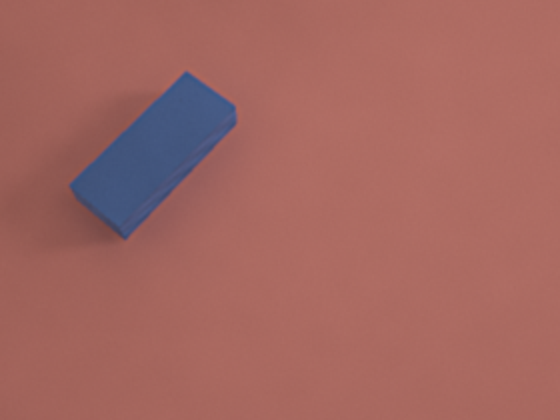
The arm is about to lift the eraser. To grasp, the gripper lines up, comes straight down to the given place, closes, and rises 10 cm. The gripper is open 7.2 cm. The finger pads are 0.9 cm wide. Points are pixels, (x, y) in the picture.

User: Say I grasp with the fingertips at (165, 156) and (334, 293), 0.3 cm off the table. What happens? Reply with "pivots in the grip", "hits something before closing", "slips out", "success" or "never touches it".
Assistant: hits something before closing
